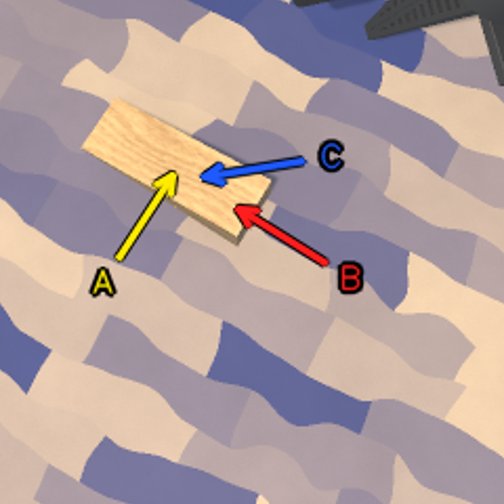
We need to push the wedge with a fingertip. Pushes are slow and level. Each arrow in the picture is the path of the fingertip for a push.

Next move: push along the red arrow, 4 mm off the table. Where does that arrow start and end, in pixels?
From [324, 262] to [238, 208]

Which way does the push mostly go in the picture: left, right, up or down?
left

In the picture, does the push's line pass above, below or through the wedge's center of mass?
Through it

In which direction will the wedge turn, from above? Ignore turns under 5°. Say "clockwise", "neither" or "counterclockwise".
neither
